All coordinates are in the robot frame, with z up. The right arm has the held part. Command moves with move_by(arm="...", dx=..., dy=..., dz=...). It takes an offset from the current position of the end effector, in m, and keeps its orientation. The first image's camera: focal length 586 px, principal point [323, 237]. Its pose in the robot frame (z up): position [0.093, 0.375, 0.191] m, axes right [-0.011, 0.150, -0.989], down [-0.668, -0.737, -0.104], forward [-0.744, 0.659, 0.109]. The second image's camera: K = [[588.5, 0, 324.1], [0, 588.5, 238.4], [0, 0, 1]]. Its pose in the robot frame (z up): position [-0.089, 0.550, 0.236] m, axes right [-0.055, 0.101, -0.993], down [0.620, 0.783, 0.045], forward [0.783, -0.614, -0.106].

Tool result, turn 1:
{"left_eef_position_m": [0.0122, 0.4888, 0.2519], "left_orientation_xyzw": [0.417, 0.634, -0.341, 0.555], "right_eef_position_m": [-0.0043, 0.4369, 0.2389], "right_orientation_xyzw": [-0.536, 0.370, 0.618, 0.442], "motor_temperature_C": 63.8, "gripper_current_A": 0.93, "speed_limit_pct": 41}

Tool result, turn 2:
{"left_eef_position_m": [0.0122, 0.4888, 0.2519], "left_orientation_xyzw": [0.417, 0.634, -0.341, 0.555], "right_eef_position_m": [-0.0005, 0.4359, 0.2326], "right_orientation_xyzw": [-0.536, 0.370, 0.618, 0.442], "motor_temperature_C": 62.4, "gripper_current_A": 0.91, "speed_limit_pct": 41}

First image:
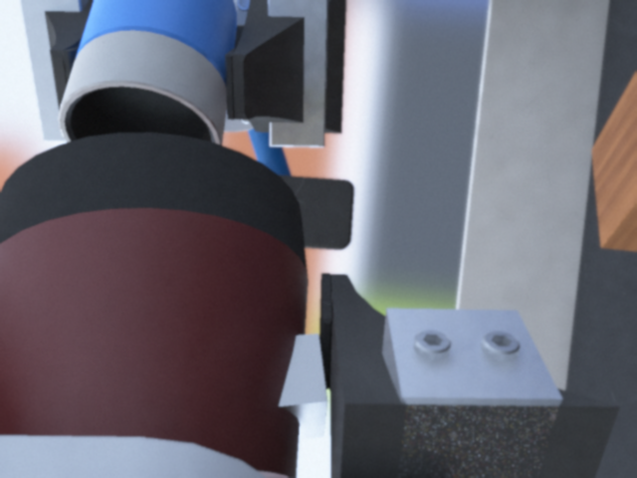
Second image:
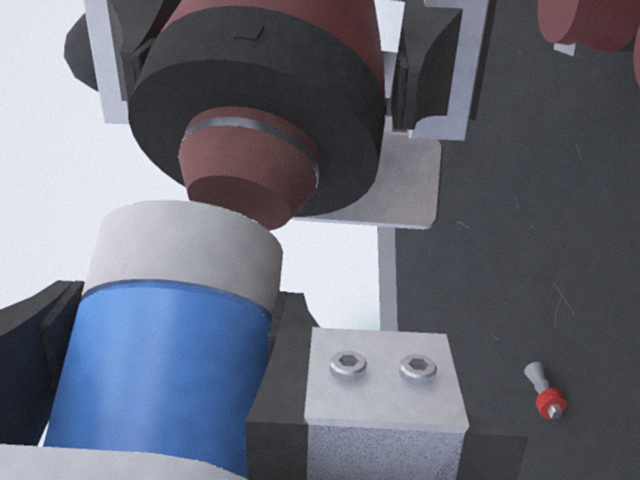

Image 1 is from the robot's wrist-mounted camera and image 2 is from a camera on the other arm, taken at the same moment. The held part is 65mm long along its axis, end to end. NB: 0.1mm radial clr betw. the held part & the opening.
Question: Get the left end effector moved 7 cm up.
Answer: move_by(arm="left", dx=0.0000, dy=0.0000, dz=0.0700)
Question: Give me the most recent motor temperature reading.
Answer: 62.4 C
